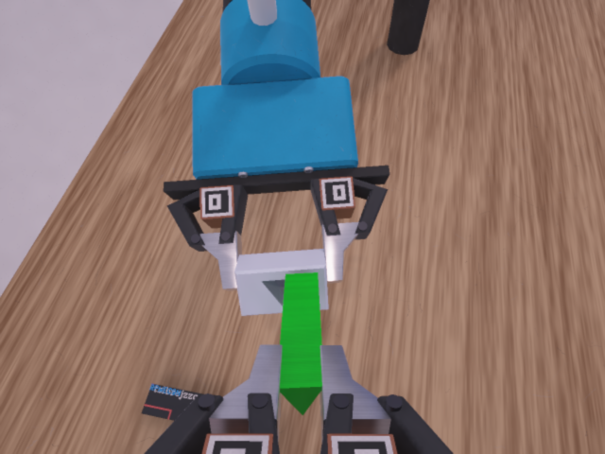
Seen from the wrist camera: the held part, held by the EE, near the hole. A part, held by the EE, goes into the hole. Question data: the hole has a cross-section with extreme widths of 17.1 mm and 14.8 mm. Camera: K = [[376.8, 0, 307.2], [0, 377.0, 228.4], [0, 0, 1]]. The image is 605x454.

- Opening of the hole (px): (280,288)
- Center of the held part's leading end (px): (302,281)
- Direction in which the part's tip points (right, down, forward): [-0.01, -0.45, 0.90]
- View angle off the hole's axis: 32°
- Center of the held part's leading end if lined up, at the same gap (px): (280,292)
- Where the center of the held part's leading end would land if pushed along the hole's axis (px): (302,277)

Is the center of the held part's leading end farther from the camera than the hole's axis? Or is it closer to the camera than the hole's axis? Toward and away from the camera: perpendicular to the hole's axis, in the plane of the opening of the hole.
Closer

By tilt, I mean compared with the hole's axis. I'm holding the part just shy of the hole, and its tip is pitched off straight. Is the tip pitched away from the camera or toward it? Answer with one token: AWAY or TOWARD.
TOWARD

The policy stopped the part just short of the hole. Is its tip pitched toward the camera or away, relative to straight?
Its tip is pitched toward the camera.

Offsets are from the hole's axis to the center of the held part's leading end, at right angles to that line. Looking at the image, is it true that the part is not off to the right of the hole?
No

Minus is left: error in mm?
10.2 mm

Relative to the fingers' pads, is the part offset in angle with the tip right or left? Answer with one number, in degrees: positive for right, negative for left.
0
